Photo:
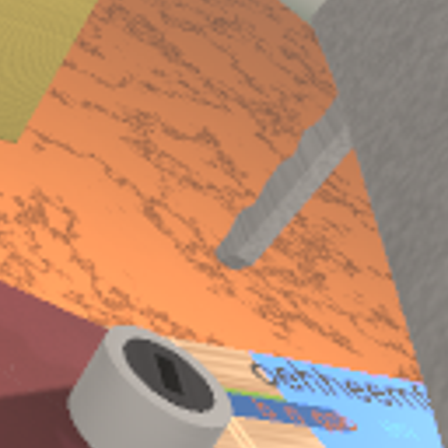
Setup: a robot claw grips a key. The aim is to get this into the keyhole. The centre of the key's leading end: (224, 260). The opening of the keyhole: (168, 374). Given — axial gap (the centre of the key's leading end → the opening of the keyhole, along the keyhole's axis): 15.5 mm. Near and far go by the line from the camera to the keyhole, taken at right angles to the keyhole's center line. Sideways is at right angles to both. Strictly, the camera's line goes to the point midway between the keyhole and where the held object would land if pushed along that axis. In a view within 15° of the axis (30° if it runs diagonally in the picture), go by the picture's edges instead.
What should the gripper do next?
Tilt the key's top 8 deg to the left, pivoting on its leading end. Move the key 1 mm to the right and 4 mm toward the viewer. Then push it straight in.
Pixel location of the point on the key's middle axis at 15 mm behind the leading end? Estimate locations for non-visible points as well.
(296, 174)
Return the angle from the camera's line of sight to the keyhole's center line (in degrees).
66
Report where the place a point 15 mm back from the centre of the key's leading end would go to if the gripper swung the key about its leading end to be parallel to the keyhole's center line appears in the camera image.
(283, 164)
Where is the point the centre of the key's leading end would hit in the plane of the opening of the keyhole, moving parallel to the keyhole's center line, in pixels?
(165, 357)
